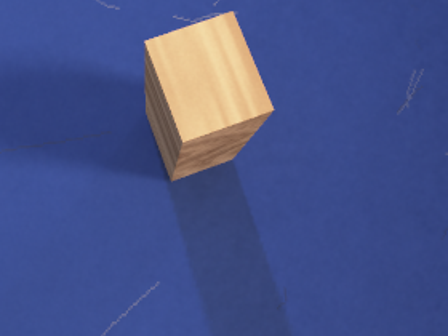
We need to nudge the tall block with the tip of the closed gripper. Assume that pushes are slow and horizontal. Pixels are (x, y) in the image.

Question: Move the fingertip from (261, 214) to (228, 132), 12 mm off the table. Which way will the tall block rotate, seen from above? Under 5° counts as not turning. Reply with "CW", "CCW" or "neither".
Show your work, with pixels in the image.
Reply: In the image, it goes mostly up.
The center of mass is at (196, 111). Projected to the push's height, it's at (190, 128).
The push's line passes right of the center of mass.
Pushing up, right of the center of mass, turns it counterclockwise.
Answer: CCW
